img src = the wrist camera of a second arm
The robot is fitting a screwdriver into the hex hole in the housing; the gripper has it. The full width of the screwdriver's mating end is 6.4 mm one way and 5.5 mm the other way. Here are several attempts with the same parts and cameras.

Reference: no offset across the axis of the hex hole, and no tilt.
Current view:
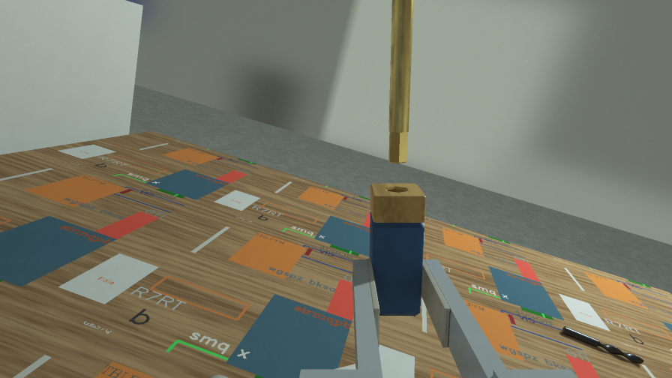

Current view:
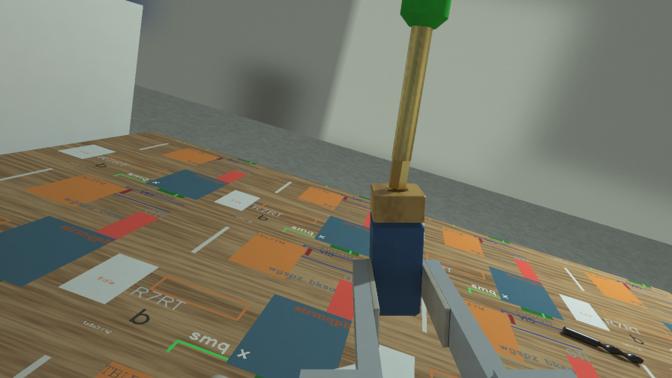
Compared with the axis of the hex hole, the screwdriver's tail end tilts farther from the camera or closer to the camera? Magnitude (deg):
closer, 2°
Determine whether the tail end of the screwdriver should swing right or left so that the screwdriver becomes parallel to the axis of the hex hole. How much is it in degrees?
left, 7°
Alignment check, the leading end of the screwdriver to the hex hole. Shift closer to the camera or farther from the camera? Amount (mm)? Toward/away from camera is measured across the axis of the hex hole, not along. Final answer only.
closer, 0.1 mm
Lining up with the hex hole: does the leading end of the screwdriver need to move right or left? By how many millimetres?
right, 0.1 mm
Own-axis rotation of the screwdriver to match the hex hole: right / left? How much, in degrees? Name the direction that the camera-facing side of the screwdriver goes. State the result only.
0°
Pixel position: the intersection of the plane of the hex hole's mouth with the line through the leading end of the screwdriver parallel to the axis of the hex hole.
[396, 189]

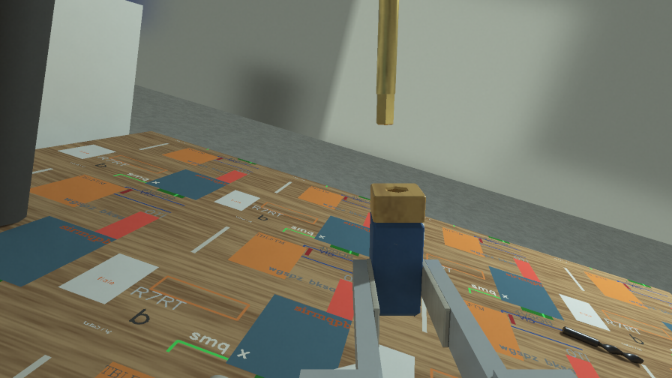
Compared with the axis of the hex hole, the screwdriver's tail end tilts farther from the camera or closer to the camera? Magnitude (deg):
0°
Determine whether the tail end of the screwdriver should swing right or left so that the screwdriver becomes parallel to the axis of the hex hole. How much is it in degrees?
left, 1°
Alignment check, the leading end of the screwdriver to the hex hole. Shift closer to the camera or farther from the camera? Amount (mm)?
closer, 6.2 mm
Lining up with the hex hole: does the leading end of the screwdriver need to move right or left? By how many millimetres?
right, 4.7 mm
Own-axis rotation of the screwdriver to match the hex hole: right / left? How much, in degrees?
0°
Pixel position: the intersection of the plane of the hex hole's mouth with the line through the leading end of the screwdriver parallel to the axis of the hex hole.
[383, 184]

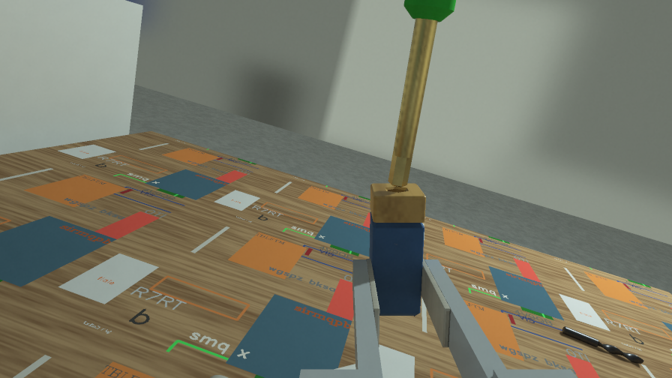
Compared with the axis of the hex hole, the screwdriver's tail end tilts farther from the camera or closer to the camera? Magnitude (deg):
closer, 5°
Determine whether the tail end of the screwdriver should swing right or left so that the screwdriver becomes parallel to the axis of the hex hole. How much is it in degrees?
left, 8°
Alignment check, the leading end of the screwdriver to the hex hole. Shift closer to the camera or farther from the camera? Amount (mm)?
farther, 1.4 mm
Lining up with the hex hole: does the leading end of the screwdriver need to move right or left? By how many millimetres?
left, 0.2 mm
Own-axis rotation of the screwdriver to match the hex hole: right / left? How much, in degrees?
left, 18°
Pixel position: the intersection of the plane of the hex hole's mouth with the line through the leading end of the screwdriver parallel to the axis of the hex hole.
[397, 190]

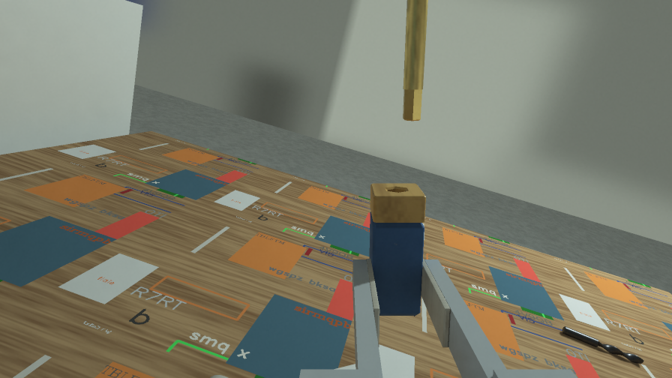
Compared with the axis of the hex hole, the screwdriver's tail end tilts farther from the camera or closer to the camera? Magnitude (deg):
closer, 3°
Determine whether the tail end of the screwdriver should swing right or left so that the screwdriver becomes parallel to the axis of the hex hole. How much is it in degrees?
left, 1°
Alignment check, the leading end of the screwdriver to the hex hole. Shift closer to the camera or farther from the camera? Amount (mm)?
closer, 5.8 mm
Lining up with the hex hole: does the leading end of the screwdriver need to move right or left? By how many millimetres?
left, 4.0 mm
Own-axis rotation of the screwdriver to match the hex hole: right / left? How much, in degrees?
right, 2°
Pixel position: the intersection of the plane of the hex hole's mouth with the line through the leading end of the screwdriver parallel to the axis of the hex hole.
[408, 185]

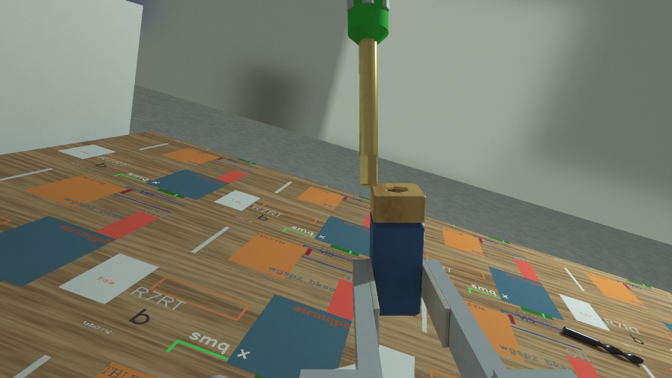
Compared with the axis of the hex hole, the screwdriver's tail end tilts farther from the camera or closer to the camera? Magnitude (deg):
farther, 20°
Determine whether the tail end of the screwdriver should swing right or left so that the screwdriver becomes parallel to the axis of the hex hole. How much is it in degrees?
right, 2°
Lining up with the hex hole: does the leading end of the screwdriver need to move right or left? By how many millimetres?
right, 9.3 mm
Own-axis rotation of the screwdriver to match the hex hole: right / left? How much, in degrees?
right, 10°
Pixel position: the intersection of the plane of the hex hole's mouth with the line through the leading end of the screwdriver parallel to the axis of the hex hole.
[368, 188]

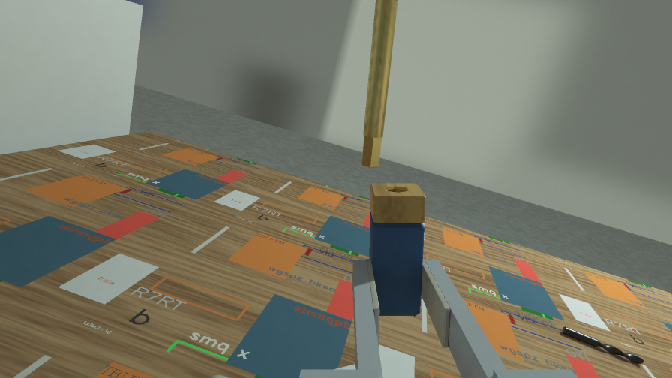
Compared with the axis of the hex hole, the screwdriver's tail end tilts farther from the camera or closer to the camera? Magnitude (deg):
closer, 4°
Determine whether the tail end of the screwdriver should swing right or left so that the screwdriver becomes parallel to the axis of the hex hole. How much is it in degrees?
left, 5°
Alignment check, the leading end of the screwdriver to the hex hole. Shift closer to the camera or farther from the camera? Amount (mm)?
farther, 1.2 mm
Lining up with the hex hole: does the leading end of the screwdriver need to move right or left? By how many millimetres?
right, 9.0 mm
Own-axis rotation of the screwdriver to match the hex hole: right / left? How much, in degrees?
right, 1°
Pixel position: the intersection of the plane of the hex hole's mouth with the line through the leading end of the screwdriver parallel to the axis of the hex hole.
[369, 189]

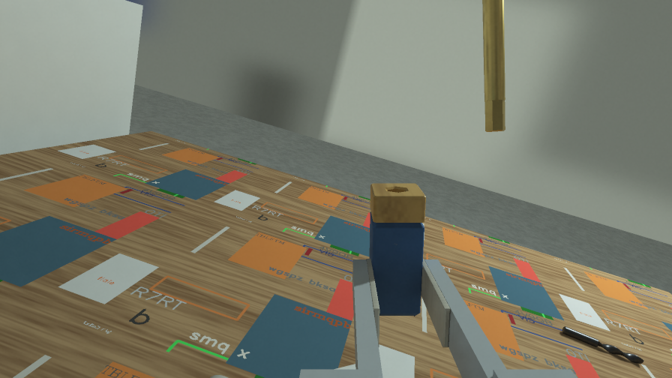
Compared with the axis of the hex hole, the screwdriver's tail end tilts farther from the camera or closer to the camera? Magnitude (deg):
farther, 6°
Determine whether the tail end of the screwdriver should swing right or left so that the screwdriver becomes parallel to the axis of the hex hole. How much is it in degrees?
right, 5°
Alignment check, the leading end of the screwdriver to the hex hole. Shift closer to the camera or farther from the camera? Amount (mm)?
closer, 10.5 mm
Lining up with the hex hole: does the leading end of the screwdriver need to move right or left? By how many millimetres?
left, 30.7 mm
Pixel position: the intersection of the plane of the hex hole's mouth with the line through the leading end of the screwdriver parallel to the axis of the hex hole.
[490, 187]
